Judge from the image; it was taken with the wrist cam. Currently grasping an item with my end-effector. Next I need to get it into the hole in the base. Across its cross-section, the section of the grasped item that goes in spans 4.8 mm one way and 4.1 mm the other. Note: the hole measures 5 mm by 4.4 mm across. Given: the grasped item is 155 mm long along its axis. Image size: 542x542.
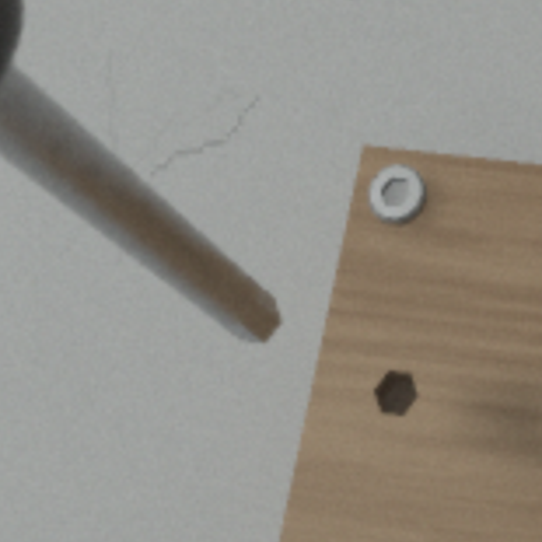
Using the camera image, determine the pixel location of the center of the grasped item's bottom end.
(259,320)
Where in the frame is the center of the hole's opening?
(396,393)
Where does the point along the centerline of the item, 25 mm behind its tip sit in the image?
(186,259)
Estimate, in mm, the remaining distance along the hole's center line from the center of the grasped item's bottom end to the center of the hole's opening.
Hard to tell from nearly end-on: about 25 to 48 mm. A look from the side would settle it.
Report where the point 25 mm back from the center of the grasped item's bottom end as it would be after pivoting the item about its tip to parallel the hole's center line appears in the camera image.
(191,254)
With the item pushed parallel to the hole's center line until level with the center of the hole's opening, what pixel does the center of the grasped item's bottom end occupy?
(322,382)
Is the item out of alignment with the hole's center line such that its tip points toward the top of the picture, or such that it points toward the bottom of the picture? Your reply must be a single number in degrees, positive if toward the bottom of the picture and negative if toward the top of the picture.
-1
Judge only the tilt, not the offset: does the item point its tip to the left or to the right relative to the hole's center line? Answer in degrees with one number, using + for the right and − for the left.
1
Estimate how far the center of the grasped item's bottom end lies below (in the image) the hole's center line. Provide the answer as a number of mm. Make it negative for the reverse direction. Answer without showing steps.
-1.2
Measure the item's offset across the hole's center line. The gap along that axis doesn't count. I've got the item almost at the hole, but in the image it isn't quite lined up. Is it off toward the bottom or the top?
top
